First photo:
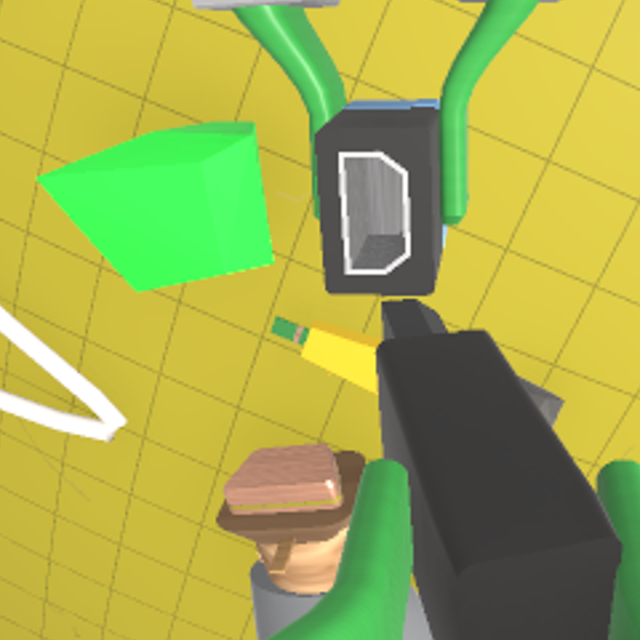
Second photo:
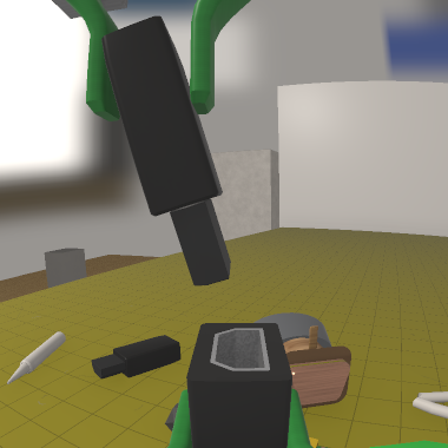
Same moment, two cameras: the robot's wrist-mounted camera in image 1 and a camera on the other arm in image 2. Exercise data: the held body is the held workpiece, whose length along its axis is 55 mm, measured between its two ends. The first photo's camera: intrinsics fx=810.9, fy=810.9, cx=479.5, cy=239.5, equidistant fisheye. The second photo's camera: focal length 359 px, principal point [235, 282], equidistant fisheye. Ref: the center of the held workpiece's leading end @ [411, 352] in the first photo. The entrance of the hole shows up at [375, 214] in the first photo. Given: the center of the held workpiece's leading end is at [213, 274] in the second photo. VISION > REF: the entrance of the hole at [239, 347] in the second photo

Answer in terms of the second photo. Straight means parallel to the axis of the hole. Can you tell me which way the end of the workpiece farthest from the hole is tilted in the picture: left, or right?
Left
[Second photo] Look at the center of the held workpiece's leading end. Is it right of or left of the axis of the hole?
left
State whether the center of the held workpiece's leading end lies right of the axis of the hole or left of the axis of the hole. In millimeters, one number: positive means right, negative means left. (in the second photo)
-4.8
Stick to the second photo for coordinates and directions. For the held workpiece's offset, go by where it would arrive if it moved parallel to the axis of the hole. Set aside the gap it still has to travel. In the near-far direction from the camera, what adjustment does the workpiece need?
Move it nearer the camera.
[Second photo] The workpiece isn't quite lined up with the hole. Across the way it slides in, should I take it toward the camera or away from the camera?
toward
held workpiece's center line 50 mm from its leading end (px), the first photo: [521, 600]
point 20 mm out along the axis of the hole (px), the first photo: [349, 263]
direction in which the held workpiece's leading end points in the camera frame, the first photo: [-0.26, -0.30, 0.92]
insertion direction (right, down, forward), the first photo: [0.03, -0.32, 0.95]
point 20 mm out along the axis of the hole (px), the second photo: [238, 235]
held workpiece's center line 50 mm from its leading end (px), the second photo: [146, 60]
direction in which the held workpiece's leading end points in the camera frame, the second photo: [0.29, 0.93, 0.24]
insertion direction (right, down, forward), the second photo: [0.01, 0.97, 0.25]
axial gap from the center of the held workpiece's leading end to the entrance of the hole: 9.5 mm
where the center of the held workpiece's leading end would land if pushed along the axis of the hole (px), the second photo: [214, 316]
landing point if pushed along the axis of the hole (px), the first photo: [418, 323]
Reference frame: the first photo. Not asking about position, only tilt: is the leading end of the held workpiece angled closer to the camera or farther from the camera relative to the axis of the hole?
farther
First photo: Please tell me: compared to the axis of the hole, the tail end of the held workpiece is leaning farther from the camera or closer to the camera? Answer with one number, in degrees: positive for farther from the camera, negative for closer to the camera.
-6
